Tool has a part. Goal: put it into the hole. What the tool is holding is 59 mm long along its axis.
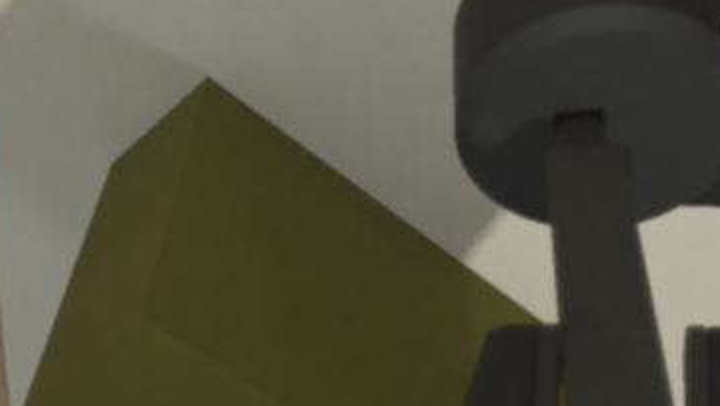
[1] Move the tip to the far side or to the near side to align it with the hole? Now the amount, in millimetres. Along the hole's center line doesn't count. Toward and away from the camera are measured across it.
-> 0 mm
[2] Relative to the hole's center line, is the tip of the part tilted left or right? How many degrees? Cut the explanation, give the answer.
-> 0 degrees
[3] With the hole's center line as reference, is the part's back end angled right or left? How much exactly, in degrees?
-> 0 degrees
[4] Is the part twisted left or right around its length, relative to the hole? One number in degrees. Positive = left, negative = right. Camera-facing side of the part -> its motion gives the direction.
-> 0
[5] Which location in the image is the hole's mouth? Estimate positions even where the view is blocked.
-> [579, 124]
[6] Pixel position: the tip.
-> [578, 124]
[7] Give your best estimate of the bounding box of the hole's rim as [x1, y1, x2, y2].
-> [555, 109, 603, 138]
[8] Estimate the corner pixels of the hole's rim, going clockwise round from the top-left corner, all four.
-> [555, 113], [603, 109], [603, 134], [556, 138]
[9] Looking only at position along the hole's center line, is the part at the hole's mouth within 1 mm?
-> Yes
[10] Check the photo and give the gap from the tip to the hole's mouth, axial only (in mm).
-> 0 mm
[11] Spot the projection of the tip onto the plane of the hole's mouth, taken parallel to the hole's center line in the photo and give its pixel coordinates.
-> [578, 123]
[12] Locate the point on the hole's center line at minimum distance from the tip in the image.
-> [579, 125]
